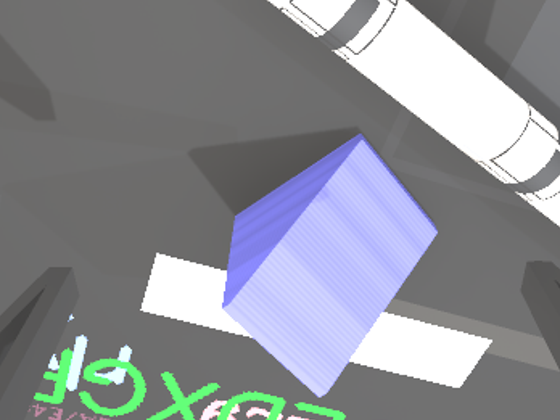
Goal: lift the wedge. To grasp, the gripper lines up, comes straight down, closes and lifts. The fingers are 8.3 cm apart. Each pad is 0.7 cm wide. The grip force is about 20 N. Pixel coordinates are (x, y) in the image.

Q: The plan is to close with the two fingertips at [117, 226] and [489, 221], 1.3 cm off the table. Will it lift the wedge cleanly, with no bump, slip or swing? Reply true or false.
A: false
